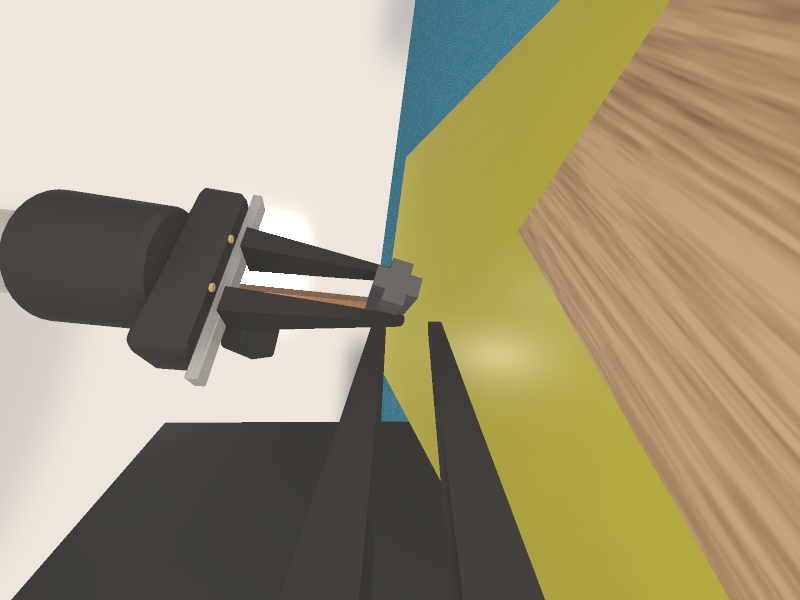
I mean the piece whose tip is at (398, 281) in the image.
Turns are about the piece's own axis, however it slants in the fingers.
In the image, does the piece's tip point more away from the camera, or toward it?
Toward
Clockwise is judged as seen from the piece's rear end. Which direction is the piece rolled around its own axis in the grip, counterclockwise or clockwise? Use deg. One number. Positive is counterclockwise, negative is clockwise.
10
